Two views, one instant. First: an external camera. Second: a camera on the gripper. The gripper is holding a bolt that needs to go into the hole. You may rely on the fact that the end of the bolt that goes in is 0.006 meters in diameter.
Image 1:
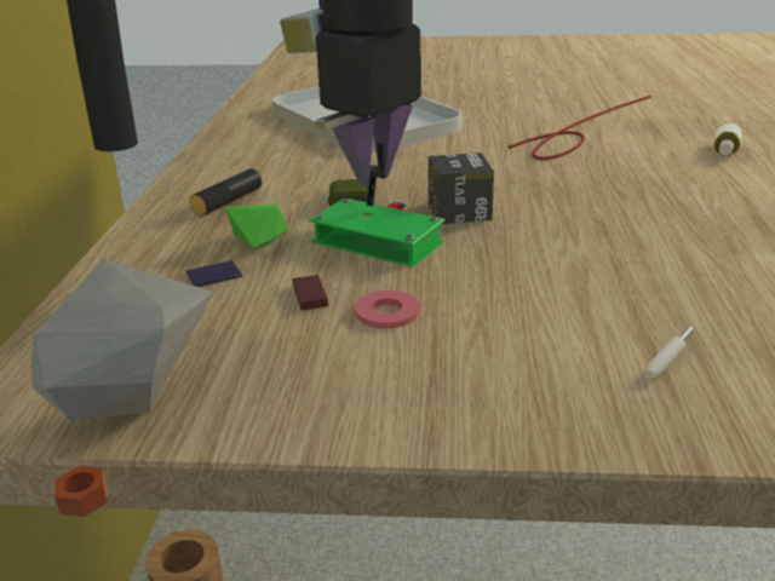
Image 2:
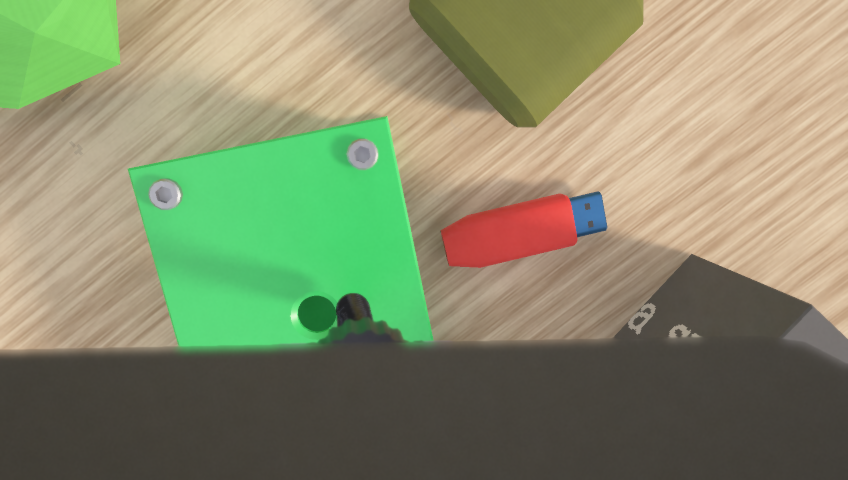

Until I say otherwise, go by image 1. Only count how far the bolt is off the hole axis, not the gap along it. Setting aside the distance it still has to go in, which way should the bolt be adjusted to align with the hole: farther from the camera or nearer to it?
Nearer
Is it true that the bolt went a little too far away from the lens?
Yes
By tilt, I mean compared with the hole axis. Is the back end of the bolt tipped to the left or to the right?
right
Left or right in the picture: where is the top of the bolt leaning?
Right
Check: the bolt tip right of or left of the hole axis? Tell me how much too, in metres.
Right, 0.0029 m
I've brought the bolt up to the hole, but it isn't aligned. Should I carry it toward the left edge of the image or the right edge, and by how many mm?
The left edge, 2.9 mm
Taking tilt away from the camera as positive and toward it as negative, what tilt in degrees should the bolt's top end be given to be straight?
-2°
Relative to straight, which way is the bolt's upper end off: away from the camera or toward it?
Its upper end is off away from the camera.
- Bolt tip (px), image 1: (369, 205)
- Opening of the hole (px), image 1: (366, 215)
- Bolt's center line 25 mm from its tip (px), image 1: (373, 171)
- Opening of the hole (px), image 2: (316, 315)
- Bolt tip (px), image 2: (352, 308)
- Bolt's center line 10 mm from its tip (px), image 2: (356, 330)
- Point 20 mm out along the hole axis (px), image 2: (301, 355)
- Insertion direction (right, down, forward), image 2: [-0.06, -0.18, 0.98]
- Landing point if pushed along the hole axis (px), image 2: (354, 300)
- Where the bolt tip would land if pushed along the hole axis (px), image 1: (370, 211)
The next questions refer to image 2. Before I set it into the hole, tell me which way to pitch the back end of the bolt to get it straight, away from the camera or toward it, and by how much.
Toward the camera by 2°
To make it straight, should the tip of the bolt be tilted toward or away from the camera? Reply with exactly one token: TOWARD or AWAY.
AWAY
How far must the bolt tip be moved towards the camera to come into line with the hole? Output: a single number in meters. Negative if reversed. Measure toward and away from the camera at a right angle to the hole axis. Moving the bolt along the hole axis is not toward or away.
-0.0045
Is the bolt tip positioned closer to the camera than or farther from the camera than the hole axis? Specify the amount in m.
Closer, 0.0045 m
